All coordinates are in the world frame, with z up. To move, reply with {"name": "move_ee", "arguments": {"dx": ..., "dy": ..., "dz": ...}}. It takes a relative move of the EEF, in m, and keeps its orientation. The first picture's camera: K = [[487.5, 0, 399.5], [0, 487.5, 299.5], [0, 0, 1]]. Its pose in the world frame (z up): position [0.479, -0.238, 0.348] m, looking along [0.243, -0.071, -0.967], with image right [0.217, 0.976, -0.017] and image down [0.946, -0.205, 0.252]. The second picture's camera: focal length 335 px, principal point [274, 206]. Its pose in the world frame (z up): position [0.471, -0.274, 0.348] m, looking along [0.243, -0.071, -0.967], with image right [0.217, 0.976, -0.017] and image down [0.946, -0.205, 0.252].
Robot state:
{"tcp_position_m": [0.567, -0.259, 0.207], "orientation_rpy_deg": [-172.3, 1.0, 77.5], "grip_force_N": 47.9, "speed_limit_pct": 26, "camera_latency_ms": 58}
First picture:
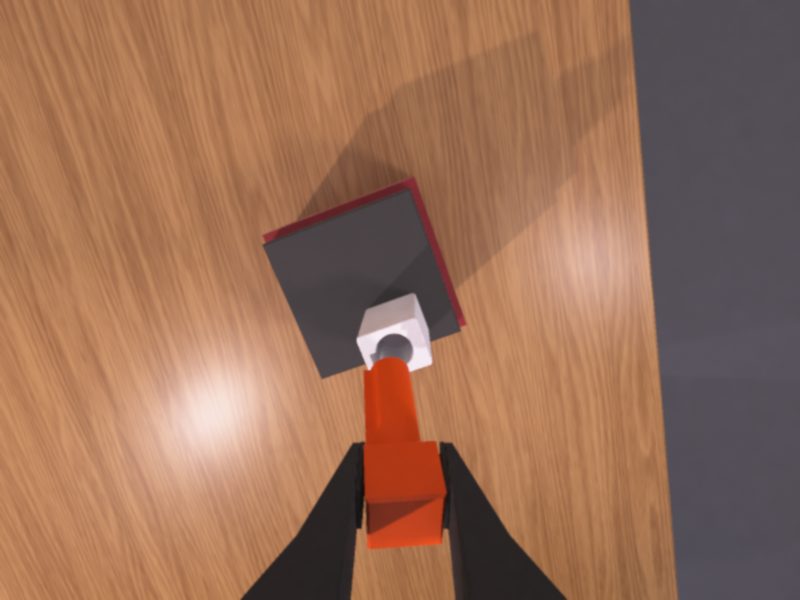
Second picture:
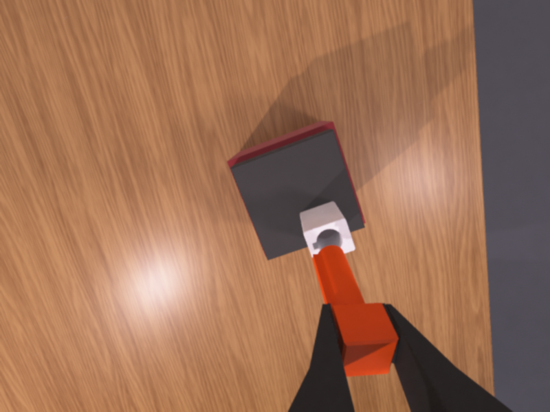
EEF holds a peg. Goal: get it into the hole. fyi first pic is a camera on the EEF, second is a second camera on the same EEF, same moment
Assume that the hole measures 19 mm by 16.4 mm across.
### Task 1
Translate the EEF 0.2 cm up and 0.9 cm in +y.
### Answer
{"name": "move_ee", "arguments": {"dx": 0.000, "dy": 0.009, "dz": 0.002}}

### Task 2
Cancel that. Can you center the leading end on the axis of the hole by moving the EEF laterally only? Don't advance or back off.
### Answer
{"name": "move_ee", "arguments": {"dx": -0.003, "dy": 0.002, "dz": 0.000}}
